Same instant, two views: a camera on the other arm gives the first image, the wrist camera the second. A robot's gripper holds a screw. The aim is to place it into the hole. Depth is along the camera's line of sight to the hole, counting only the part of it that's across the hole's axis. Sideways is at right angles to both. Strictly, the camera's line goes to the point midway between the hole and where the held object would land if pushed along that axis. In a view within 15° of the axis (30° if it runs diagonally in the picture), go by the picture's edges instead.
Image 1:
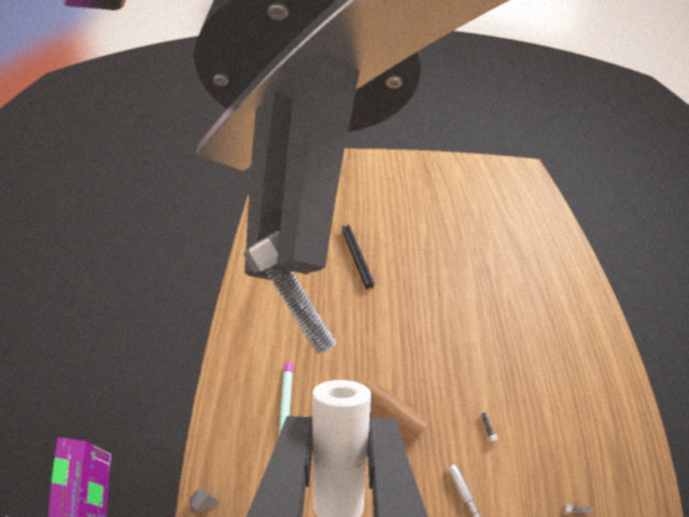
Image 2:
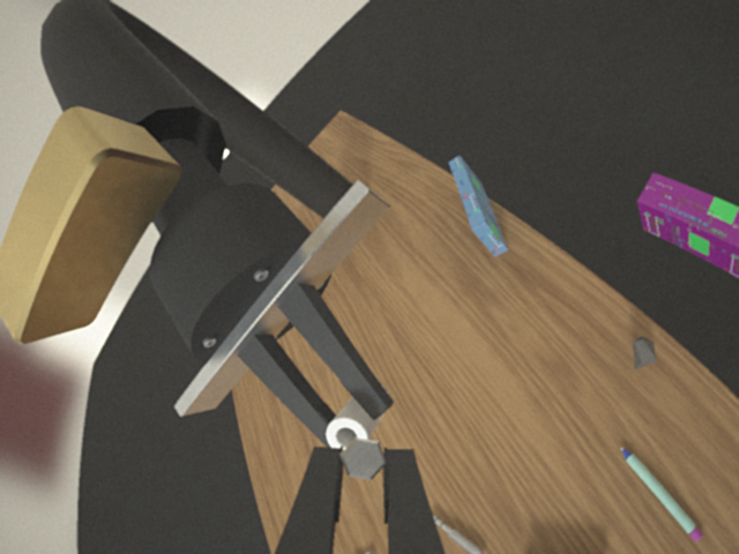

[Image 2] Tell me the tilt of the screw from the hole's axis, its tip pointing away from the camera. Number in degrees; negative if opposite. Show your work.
Tip at (359, 455)
30 mm back along its center line: (363, 458)
If it were straight, that would be at (328, 511)
The difference has a component of 52.3 px towards the camera
At about 3.36 px/mm, that's 52.3 / 3.36 = 15.6 mm
Its rear end leans asin(15.6 / 30) = 31° that way, so its tip points away from the camera
So: 31

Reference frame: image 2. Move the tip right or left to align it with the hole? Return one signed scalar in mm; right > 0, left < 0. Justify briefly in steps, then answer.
Tip at (359, 455), hole at (346, 437)
Gap along the axis ≈ 9.6 mm
Pushed straight in, it lands at (367, 441)
Its miss has a component of 19.8 px right
Scale that way ≈ 3.08 px/mm
Offset = 19.8 / 3.08 = 6.4 mm
So: -6.4

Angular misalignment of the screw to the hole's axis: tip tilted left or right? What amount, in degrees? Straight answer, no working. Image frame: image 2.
1 degree left
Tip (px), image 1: (326, 347)
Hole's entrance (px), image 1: (341, 391)
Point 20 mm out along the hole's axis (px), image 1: (343, 312)
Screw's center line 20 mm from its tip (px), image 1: (284, 280)
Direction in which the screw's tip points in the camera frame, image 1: [0.48, 0.85, 0.20]
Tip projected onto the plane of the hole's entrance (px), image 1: (325, 381)

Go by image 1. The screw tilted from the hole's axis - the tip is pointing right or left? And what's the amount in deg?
30 degrees right
